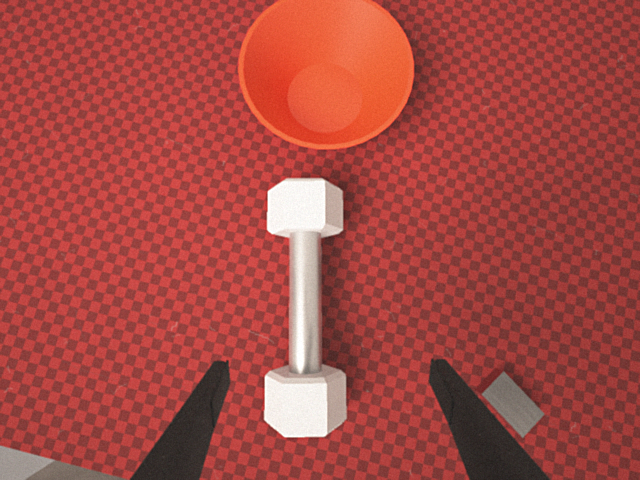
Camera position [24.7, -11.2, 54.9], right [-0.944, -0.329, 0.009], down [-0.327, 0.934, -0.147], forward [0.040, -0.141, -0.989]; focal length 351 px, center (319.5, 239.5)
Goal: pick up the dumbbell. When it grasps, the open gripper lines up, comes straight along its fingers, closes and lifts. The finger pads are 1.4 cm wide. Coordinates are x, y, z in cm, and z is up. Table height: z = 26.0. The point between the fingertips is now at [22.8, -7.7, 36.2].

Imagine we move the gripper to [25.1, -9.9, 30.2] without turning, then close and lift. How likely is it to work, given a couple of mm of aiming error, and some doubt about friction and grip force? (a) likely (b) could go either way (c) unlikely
c

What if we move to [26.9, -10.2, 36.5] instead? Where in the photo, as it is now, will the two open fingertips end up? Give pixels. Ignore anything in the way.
[172, 297] and [369, 296]

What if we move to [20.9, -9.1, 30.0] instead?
[284, 340] and [432, 339]

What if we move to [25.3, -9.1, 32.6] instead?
[214, 322] and [379, 321]

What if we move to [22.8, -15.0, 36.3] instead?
[278, 237] and [468, 237]
